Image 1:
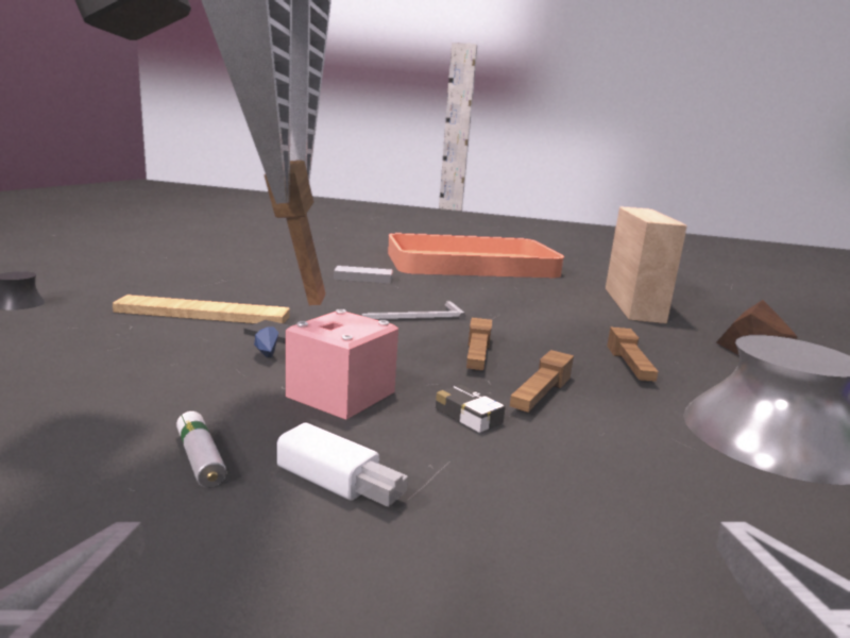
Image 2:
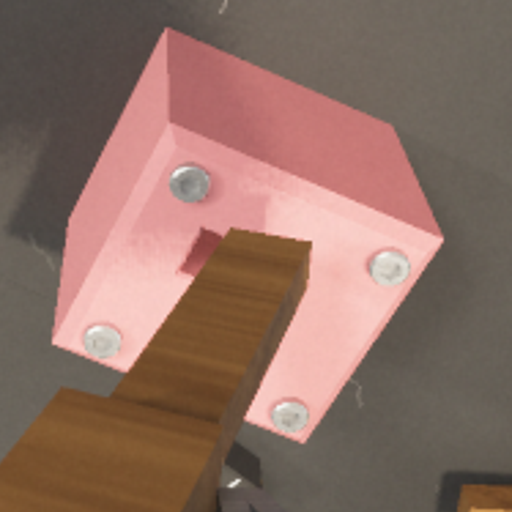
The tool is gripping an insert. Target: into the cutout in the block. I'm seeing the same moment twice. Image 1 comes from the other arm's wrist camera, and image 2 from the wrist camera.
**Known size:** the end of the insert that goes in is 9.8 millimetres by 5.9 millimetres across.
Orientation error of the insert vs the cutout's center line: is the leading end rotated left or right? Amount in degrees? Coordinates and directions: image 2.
17° right
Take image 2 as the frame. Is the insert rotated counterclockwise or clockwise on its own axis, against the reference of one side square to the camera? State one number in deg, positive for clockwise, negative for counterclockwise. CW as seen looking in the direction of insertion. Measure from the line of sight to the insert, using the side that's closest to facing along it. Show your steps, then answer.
Across its leading end, its midline runs from (229, 250) to (310, 264)
Square to the camera, that would run from (233, 235) to (305, 279)
So it's rolled about 23° counterclockwise
Answer: -23
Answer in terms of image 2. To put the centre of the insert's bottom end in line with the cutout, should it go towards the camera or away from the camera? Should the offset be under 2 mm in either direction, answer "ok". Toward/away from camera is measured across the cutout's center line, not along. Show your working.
Image 2: leading end at (269, 257), cutout at (229, 267)
Image 1: leading end at (317, 299), cutout at (332, 325)
Let g be the gap along the axis, d the offset away from image 2's camera, and s the offset to the right in image 2
s ≈ 5.1 mm
In image 2 it looks -0.8 mm out along the axis: 0.54 g + 0.84 d - 0.03 s = -0.8
In image 1 it looks 12.4 mm out along the axis: 0.95 g - 0.03 d + 0.32 s = 12.4
Solving: g = 11.1 mm, d = -7.9 mm
Answer: Away
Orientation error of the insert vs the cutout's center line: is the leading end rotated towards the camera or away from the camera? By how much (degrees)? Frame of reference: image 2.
11° away
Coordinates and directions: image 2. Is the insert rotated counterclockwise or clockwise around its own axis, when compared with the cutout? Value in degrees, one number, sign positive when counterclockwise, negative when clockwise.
24
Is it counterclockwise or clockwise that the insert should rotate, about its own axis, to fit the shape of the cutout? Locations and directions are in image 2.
Clockwise
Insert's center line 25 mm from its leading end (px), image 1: (306, 254)
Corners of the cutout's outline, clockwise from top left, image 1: (318, 326), (333, 321), (345, 324), (330, 329)
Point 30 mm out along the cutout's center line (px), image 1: (333, 264)
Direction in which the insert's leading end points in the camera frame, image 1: [0.11, 0.81, 0.58]
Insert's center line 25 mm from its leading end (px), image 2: (212, 352)
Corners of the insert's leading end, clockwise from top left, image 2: (230, 227), (312, 241), (307, 287), (227, 272)
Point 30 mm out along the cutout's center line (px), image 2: (246, 419)
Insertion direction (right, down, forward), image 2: [0.06, -0.42, 0.91]
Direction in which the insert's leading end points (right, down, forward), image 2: [0.38, -0.27, 0.89]
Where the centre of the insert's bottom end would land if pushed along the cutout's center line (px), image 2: (261, 211)
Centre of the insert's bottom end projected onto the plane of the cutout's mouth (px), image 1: (317, 321)
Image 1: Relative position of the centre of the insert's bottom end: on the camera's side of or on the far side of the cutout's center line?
Far side
